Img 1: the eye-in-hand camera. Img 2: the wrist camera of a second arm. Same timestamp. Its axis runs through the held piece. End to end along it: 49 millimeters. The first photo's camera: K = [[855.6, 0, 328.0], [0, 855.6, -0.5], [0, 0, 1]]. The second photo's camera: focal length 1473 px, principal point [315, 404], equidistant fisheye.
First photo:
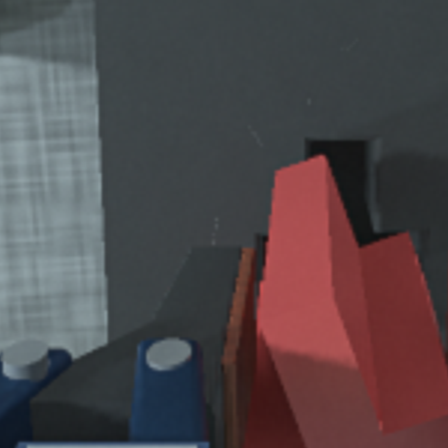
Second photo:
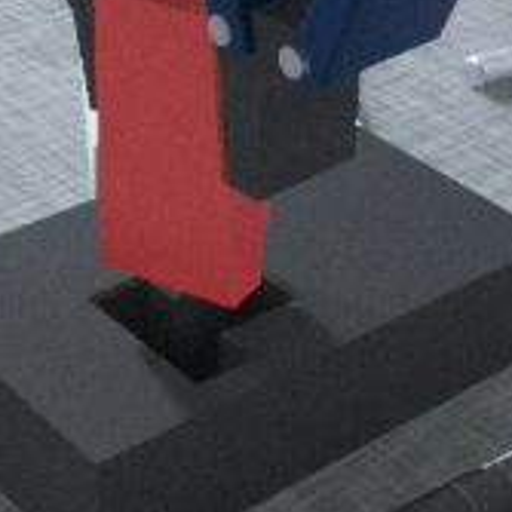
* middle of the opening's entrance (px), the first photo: [342, 221]
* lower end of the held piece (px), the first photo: [326, 233]
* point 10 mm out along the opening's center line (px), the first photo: [347, 245]
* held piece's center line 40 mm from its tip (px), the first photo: [332, 367]
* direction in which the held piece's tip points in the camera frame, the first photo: [-0.02, -0.14, 0.99]
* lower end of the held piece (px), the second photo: [207, 250]
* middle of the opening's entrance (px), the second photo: [210, 308]
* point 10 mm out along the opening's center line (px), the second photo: [212, 260]
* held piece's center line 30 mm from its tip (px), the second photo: [209, 92]
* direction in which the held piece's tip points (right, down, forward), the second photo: [-0.05, 0.80, 0.60]
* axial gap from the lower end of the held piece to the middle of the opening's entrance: 9 mm
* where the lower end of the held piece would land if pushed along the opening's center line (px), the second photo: [205, 295]
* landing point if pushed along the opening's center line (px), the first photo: [323, 212]

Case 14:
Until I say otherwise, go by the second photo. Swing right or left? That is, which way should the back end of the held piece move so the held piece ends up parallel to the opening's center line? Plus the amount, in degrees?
right, 1 degree

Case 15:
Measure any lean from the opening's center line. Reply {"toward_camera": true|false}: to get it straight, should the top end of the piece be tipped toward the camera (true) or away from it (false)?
{"toward_camera": true}

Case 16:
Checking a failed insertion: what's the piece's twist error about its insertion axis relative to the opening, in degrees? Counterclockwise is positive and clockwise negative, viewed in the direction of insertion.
19°

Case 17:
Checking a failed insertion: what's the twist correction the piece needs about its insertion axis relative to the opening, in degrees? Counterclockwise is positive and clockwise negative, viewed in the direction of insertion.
-19°

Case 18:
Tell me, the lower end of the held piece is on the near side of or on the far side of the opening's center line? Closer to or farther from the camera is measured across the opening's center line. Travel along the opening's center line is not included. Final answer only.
far side

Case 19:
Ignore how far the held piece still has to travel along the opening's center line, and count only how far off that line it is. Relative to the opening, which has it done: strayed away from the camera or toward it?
away
